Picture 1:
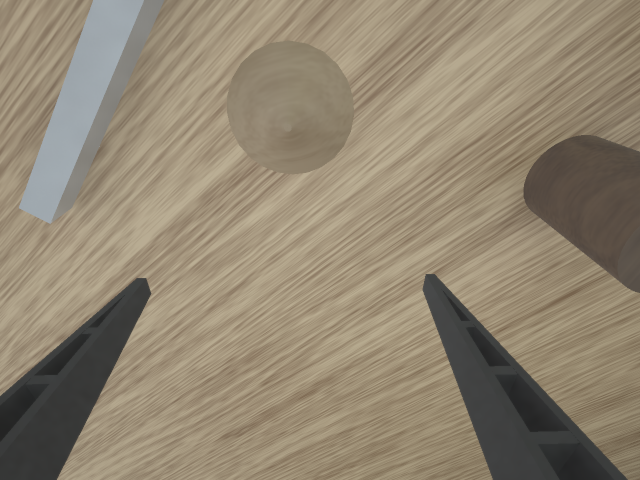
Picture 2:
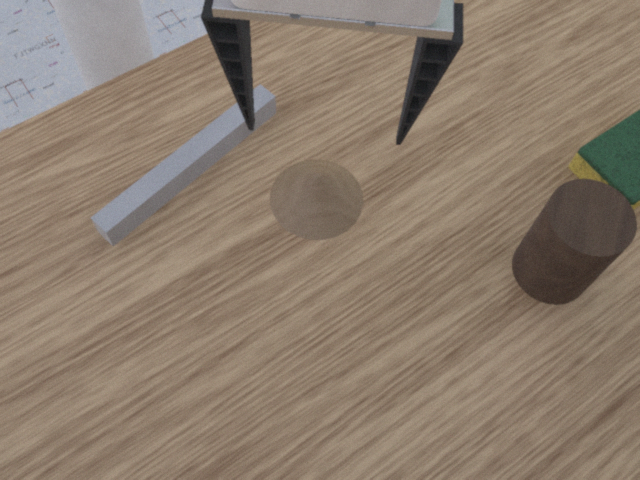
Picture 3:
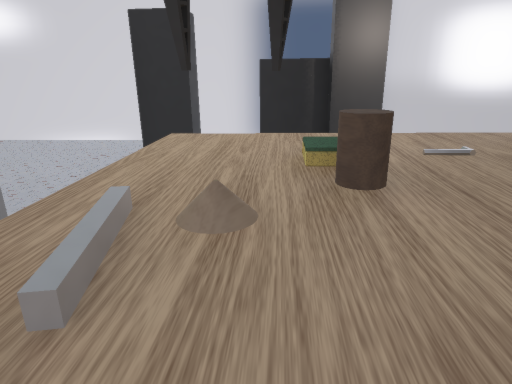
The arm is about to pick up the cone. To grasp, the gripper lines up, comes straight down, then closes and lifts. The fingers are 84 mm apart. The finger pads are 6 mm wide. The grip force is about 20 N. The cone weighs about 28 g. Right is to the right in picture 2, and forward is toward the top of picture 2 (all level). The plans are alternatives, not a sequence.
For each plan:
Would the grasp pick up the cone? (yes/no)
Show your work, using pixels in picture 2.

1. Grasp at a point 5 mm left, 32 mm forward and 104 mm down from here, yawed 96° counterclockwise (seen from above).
Open fingertips: [311, 134] and [312, 230]
Their height above the table: 16 mm
Way in: clear.
The fingers overlap it by 17 mm from their tips.
They meet a corner or a slope.
That's too steep for friction to hold.
Answer: no

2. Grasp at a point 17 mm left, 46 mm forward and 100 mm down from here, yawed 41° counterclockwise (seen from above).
Open fingertips: [249, 189] and [341, 136]
Their height above the table: 20 mm
Way in: clear.
Between the pads: nothing. They close 7 mm to the side of it.
Answer: no
